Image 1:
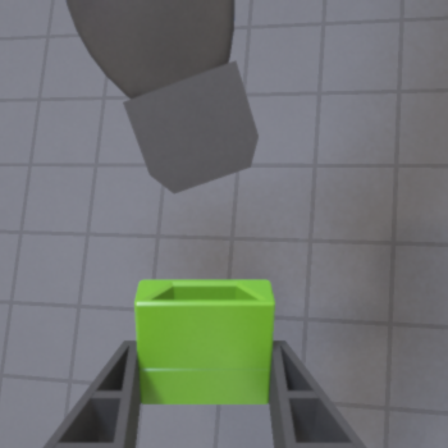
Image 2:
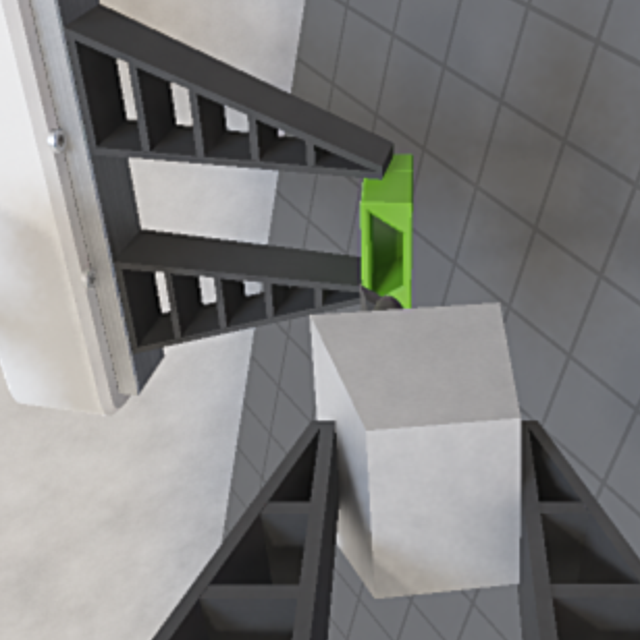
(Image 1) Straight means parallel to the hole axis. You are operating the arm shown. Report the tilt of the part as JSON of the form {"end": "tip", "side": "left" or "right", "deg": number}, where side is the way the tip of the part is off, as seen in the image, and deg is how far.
{"end": "tip", "side": "right", "deg": 19}

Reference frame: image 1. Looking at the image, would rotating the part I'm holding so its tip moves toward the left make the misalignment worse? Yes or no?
No

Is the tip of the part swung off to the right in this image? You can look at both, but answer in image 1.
Yes.

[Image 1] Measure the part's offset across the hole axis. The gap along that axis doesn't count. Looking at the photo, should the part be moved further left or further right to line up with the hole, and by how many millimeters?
Further left, 1.2 mm

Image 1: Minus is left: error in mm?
1.2 mm

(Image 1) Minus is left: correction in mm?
-1.2 mm

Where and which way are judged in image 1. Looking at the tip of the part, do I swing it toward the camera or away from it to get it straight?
Away

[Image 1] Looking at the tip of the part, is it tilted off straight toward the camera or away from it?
Toward

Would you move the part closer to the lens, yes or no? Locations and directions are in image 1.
No
